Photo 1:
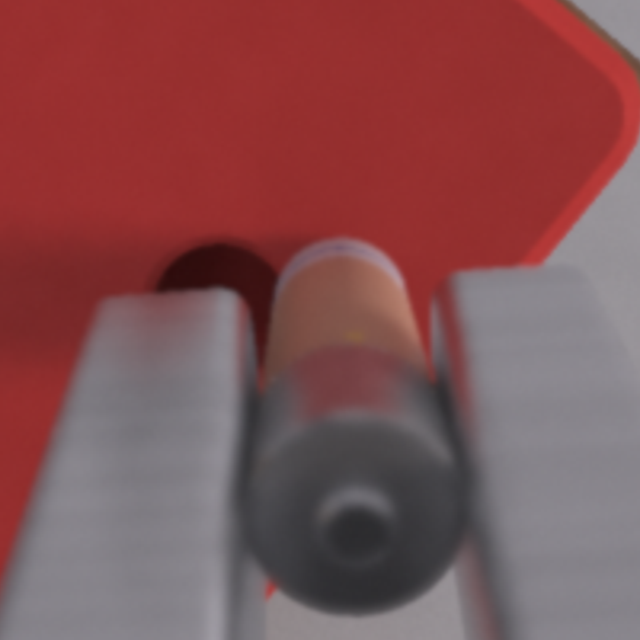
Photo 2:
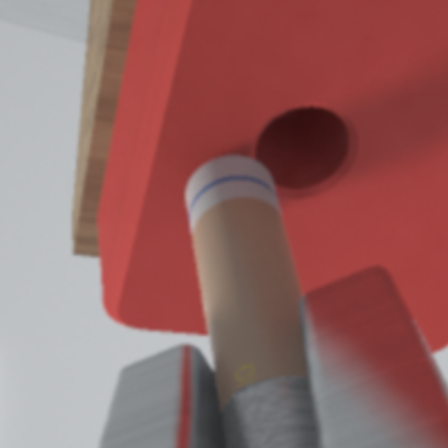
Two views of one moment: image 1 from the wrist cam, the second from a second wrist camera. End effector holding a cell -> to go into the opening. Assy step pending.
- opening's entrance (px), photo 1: (220, 314)
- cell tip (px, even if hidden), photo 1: (340, 302)
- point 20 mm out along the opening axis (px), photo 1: (197, 388)
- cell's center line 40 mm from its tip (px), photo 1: (353, 488)
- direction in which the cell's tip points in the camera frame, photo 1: [-0.03, -0.34, 0.94]
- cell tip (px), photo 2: (229, 191)
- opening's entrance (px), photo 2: (304, 154)
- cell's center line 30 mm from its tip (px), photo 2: (273, 394)
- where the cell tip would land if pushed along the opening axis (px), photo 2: (229, 190)
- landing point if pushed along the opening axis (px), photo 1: (340, 302)
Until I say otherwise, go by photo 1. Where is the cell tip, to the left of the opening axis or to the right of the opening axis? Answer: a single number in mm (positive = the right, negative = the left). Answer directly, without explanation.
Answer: 9.7
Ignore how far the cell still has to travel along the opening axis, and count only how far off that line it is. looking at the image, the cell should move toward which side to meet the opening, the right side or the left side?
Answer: the left side
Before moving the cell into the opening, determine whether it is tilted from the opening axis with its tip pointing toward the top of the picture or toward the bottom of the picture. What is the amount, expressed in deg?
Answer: 0°
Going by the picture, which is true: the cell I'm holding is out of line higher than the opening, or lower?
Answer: higher
